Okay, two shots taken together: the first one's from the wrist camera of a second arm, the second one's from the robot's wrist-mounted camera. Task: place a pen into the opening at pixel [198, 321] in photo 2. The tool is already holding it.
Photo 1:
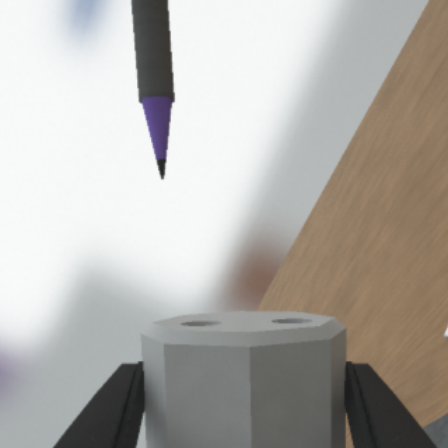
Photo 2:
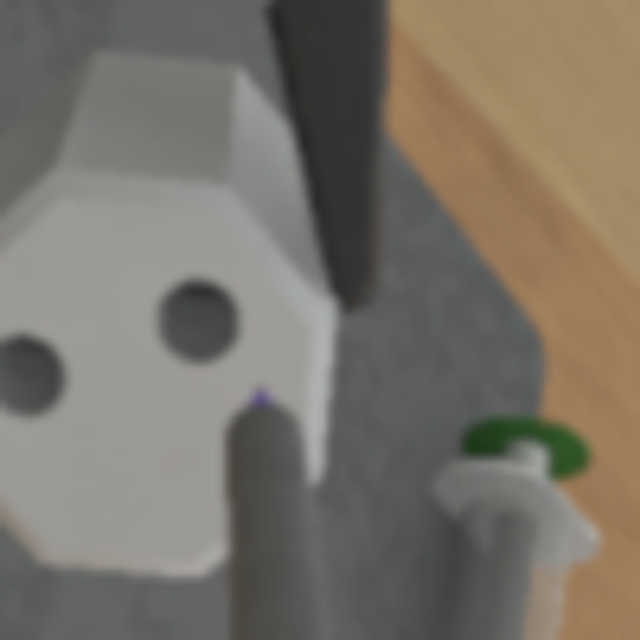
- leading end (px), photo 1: (162, 179)
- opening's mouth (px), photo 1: (201, 323)
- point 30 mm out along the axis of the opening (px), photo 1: (196, 172)
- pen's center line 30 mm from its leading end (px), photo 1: (150, 18)
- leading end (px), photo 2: (260, 390)
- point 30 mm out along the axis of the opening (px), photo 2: (188, 411)
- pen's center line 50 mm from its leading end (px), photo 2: (276, 590)
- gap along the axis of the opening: 28.9 mm
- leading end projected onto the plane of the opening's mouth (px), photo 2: (263, 305)
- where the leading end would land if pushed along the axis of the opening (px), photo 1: (168, 324)
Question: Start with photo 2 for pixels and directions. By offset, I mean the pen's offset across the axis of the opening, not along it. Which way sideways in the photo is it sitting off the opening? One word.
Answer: right
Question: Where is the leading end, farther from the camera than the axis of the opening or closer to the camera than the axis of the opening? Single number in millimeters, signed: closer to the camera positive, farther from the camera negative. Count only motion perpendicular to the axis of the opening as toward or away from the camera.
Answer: 2.2
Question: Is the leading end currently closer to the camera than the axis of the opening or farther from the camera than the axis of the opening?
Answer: closer
